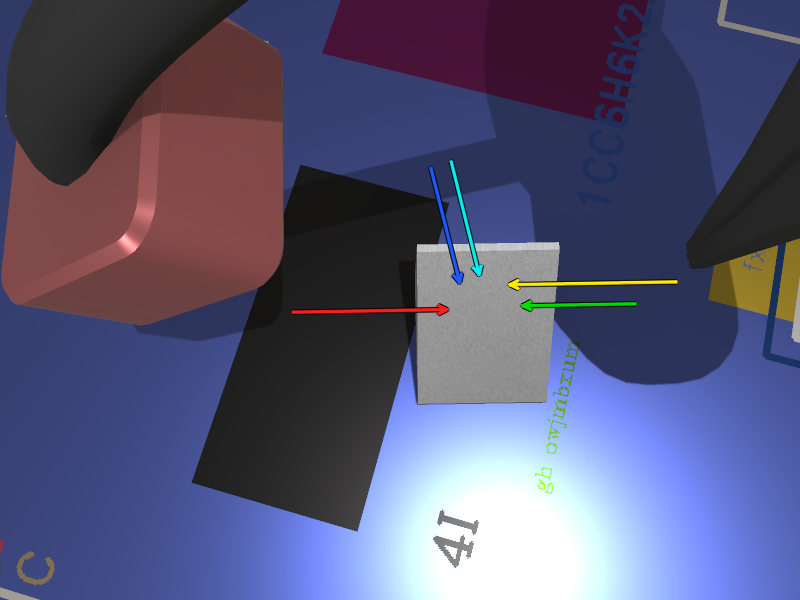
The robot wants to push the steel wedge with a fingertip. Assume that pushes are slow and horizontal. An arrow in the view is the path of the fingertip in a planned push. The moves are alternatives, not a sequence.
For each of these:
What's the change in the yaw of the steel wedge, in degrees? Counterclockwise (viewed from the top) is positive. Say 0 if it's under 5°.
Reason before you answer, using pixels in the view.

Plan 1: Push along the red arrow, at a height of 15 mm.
Center of mass: [481, 313]
Path: [293, 312] to [446, 309]
The line of the push goes through the center of mass.
That leaves almost no lever to turn it.
Answer: 0

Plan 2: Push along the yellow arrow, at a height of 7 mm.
Center of mass: [481, 313]
Path: [676, 281] to [510, 284]
Looking along the push, its line passes 9 mm right of the center of mass.
Pushing on the right turns it counterclockwise.
Answer: 15
